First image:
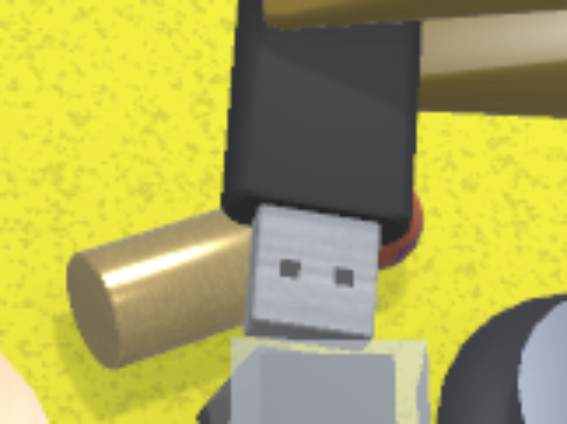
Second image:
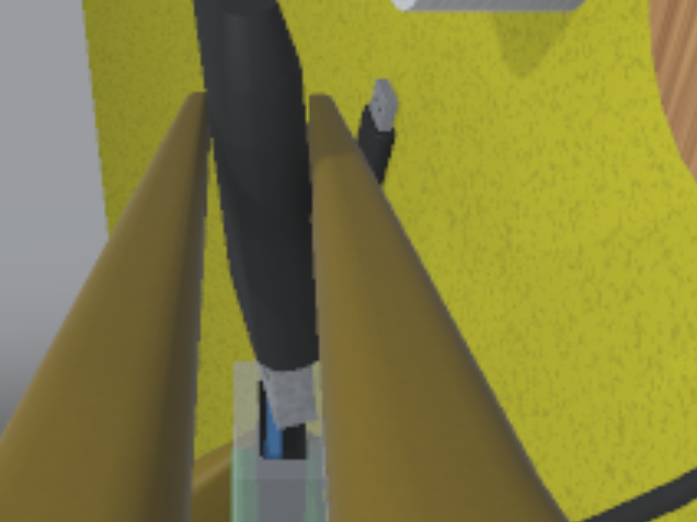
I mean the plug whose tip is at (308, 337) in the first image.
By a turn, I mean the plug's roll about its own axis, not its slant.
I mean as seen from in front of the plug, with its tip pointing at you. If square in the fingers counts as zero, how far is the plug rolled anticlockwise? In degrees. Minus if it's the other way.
-13
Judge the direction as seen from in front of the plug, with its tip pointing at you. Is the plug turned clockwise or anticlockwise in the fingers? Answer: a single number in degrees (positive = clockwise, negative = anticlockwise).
+13
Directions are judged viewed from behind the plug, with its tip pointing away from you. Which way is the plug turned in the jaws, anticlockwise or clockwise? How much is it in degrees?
anticlockwise, 13°
